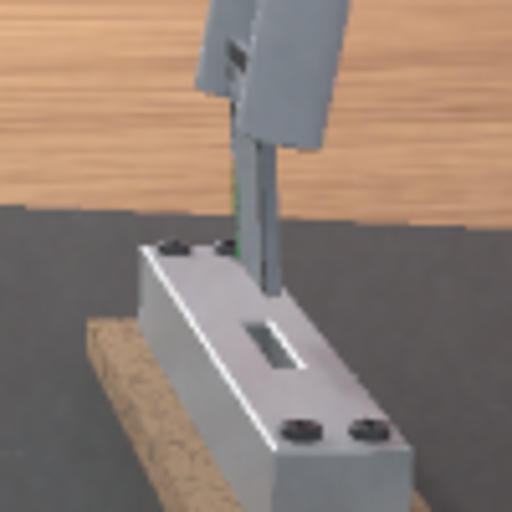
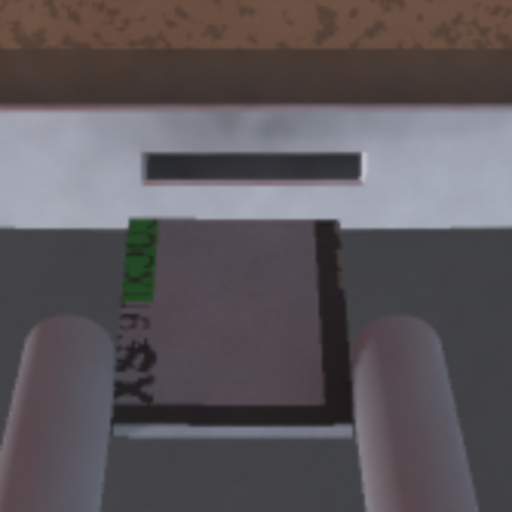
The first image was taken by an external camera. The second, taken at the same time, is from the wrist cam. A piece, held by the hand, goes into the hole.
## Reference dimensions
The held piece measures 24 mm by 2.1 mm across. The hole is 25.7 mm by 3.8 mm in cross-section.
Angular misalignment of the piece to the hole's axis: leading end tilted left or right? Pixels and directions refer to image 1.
Right

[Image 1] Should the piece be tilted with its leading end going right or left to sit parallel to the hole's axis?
Left

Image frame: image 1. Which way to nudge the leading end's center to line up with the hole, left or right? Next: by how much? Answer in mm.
2 mm right

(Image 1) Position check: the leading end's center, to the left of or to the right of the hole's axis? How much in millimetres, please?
2 mm left

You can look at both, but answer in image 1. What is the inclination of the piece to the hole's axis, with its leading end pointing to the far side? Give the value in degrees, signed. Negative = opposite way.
1

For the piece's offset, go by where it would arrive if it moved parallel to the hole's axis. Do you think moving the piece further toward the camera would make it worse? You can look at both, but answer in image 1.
No

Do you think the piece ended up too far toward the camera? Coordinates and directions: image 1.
No

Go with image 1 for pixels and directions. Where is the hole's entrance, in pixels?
(271, 343)

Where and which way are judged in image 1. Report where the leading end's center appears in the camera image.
(258, 278)

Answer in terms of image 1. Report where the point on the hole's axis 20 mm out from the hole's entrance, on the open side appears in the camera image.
(276, 204)

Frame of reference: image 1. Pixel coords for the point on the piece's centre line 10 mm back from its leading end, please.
(255, 208)

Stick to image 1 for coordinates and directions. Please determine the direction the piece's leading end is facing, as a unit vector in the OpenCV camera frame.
[-0.02, 0.94, 0.34]

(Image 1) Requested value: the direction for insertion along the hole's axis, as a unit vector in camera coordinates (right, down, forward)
[-0.09, 0.94, 0.33]

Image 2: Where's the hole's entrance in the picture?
(253, 169)

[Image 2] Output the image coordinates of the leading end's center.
(234, 224)

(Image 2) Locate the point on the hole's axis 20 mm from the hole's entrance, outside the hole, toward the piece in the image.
(255, 272)

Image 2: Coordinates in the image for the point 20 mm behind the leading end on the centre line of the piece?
(233, 347)

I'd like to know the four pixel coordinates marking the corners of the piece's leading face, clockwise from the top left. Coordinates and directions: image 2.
(128, 217), (339, 217), (338, 231), (129, 231)

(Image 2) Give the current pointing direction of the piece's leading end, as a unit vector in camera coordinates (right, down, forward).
[0.00, -0.55, 0.83]

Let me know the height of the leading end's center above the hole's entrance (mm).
9

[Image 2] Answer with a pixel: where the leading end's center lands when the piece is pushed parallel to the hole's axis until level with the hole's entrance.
(233, 181)

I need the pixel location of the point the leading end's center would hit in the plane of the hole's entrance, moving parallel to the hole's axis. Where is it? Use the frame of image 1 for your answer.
(255, 339)

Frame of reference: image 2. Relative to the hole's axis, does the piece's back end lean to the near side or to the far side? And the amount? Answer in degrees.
4° to the far side

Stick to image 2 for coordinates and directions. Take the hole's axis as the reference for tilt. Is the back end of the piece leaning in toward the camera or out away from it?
away
